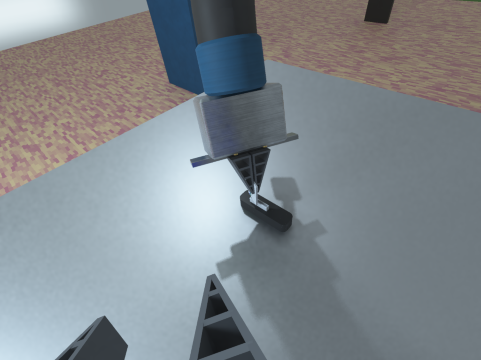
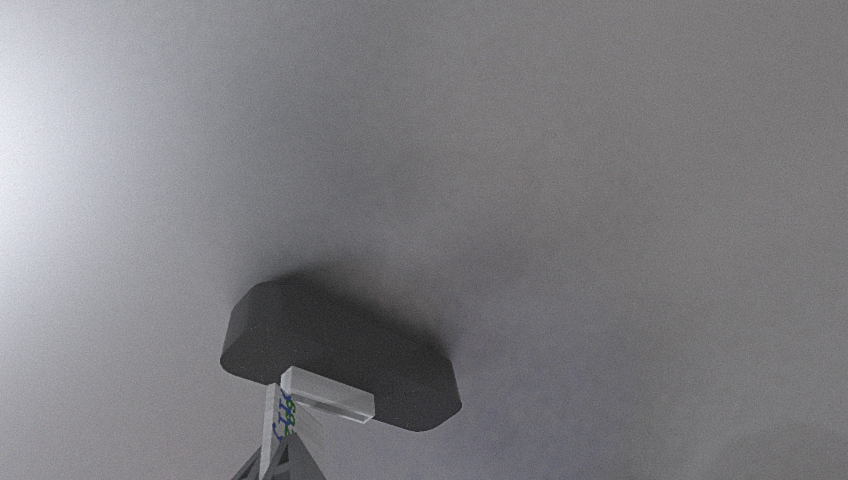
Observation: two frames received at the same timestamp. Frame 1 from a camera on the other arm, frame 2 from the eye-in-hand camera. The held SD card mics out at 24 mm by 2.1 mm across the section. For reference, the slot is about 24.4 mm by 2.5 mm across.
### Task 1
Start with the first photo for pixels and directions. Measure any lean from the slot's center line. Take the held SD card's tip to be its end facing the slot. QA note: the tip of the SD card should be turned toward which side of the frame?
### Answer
Right
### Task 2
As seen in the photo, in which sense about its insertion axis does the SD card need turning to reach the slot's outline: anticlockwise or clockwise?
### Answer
anticlockwise
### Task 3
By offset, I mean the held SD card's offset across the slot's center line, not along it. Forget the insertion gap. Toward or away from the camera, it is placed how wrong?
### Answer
Too far away from the camera
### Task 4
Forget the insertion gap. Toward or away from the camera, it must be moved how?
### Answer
Toward the camera
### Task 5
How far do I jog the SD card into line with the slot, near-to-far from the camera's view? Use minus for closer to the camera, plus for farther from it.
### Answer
-4.5 mm
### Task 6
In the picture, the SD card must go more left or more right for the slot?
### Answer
More right
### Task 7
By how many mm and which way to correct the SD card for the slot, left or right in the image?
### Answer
7.6 mm right
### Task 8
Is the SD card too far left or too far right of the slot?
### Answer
left
